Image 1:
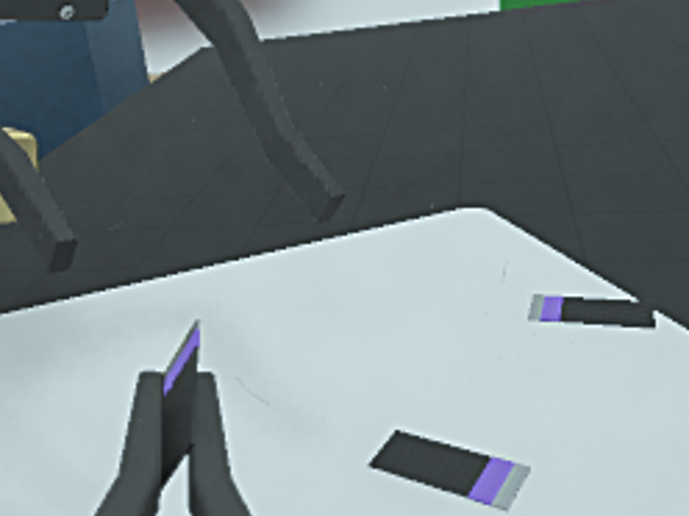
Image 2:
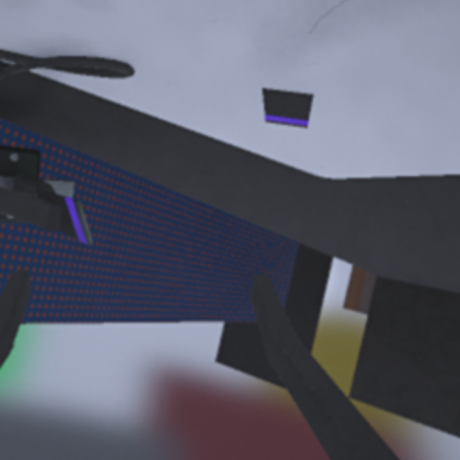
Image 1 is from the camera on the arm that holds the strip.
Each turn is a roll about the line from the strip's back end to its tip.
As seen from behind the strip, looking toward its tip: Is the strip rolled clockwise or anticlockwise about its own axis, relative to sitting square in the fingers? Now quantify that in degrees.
Clockwise, 25°
